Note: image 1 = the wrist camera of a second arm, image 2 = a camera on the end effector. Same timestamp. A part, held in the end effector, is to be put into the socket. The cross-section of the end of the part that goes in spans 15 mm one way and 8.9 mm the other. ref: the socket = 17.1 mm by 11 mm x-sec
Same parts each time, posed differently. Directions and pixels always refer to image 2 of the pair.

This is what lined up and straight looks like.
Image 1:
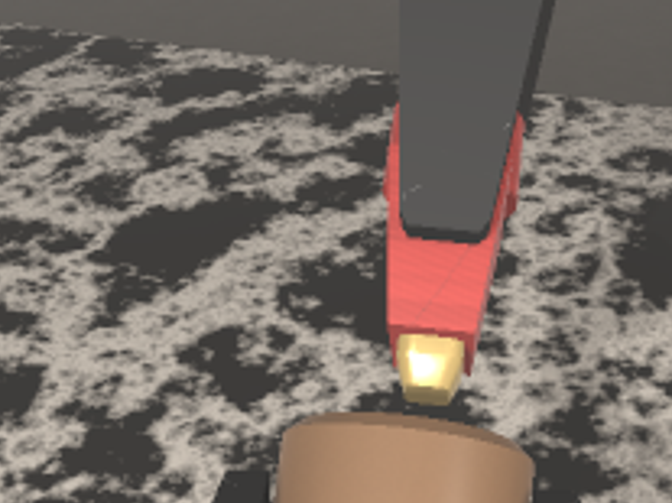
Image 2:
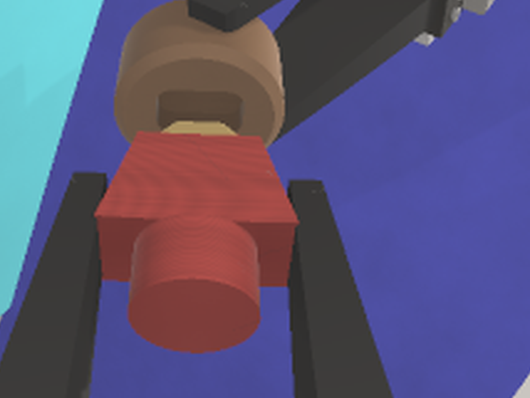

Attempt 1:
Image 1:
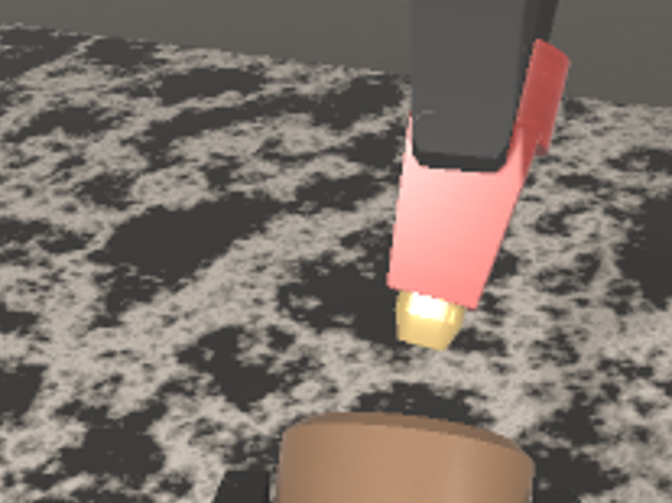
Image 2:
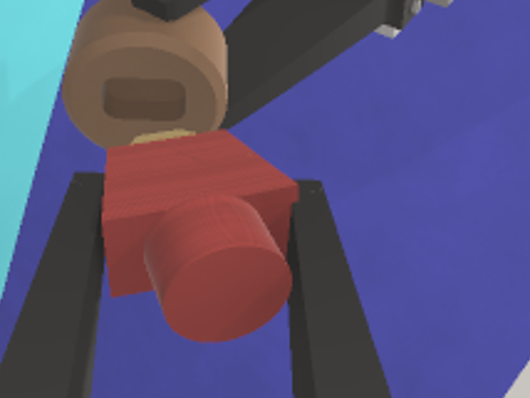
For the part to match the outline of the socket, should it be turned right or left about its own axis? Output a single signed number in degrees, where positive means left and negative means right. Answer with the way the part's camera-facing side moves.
-1.0
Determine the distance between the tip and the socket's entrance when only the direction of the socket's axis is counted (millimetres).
12
